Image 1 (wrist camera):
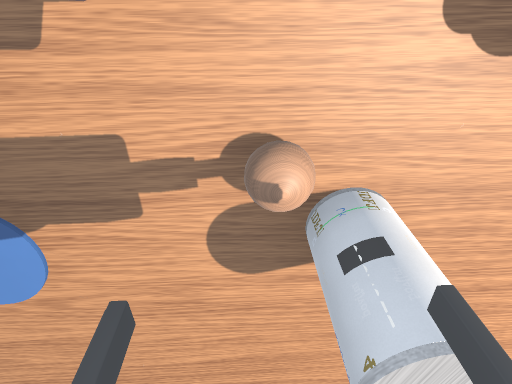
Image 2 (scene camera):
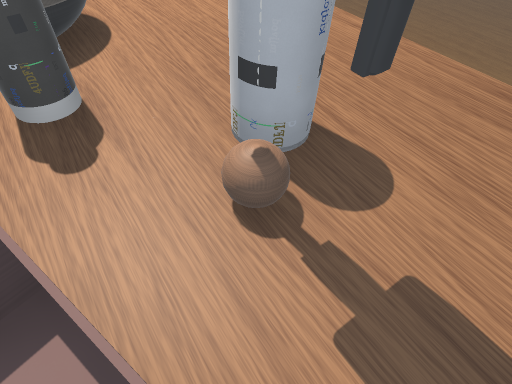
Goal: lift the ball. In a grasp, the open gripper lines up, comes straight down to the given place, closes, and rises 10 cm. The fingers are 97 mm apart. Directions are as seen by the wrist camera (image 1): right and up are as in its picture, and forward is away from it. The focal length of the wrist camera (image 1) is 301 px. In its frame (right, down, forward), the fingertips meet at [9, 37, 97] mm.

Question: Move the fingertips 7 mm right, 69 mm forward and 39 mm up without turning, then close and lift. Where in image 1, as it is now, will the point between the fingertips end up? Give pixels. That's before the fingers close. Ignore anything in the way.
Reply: [285, 187]

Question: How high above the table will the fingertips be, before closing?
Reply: 40 mm

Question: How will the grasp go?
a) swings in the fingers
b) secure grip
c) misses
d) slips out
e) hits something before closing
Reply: d

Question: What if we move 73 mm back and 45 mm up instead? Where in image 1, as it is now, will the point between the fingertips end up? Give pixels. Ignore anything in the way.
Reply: [364, 83]

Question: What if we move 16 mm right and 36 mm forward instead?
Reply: [311, 274]

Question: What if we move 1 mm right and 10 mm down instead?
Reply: [285, 335]

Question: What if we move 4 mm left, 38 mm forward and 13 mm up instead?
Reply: [266, 243]

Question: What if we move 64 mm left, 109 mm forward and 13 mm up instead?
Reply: [176, 226]

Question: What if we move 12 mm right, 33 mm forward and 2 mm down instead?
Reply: [304, 279]
